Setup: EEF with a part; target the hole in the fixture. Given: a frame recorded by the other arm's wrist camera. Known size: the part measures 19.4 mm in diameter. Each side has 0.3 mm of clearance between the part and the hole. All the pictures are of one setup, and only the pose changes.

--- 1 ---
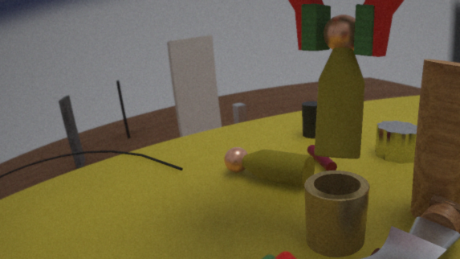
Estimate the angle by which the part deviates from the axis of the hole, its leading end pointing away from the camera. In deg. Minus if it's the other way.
-18

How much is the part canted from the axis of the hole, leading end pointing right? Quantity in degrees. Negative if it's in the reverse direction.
-3

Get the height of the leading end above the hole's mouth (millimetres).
10.2 mm

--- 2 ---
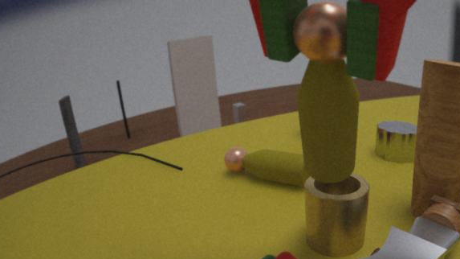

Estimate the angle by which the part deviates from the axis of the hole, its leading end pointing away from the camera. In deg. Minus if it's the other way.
25

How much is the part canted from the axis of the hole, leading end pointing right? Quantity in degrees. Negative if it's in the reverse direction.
1

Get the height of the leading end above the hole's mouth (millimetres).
12.2 mm

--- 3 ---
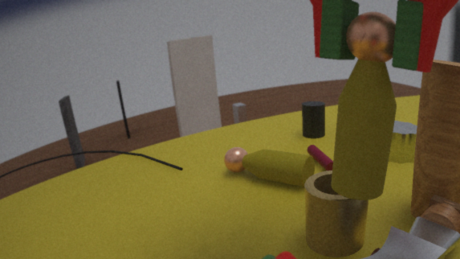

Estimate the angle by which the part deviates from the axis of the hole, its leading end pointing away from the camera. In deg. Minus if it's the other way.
-2

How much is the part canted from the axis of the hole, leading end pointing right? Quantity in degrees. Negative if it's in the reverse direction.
-4

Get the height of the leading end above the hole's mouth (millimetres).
6.3 mm

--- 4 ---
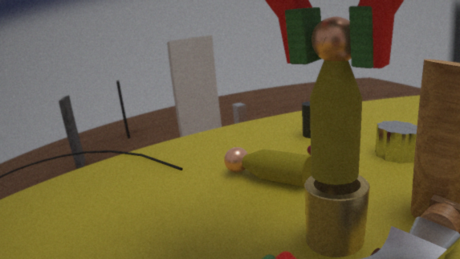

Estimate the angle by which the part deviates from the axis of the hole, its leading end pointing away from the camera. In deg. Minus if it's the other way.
0

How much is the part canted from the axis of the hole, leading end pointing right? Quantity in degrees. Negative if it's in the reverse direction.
0

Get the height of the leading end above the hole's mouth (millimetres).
4.9 mm

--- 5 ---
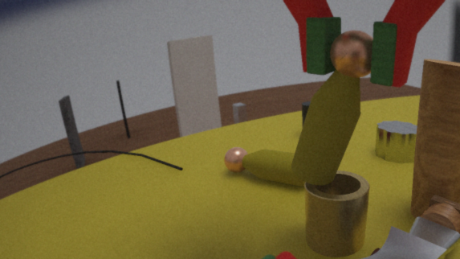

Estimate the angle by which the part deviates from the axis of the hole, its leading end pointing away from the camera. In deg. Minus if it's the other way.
11

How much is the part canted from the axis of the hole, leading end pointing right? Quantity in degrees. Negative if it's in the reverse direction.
-17

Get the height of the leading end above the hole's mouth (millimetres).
3.3 mm
